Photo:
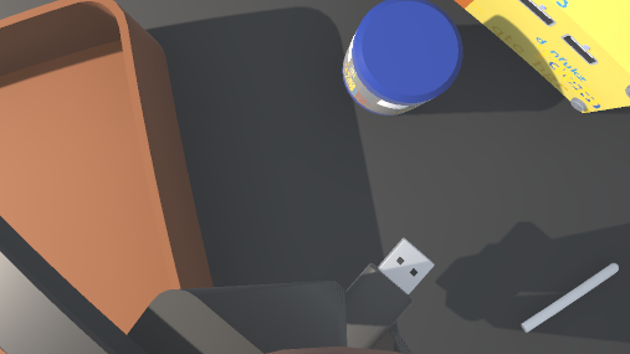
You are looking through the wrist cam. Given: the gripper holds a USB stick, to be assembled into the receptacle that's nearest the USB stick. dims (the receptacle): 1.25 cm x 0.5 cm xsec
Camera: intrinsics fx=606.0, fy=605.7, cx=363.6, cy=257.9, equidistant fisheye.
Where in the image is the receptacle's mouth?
(579, 49)
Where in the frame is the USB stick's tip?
(419, 250)
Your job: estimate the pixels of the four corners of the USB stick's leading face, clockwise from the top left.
(403, 237), (433, 262), (435, 265), (404, 238)
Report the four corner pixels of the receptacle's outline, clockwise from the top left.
(562, 38), (569, 35), (596, 61), (589, 63)
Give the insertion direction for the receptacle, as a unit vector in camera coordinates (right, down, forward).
[0.61, -0.79, -0.05]
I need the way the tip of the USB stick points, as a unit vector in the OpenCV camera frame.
[0.65, -0.75, -0.11]
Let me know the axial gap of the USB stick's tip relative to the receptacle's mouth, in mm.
84 mm
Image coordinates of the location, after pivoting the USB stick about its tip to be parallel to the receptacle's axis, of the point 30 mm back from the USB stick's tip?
(357, 330)
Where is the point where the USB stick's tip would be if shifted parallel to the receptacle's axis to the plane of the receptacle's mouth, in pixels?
(576, 41)
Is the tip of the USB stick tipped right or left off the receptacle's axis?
right
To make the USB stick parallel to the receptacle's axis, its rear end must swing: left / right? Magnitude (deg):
right, 4°
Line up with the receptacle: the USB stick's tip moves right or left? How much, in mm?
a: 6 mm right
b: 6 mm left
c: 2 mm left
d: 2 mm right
d
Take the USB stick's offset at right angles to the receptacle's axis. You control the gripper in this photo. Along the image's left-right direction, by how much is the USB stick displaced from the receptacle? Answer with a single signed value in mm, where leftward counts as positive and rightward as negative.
+2 mm
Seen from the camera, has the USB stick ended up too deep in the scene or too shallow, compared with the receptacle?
Too shallow
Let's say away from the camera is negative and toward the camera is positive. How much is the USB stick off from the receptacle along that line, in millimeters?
+3 mm
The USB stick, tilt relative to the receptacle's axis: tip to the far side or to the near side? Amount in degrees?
near side, 3°
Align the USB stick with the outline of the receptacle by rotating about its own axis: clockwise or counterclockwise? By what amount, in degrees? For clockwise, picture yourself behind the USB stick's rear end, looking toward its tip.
clockwise, 5°
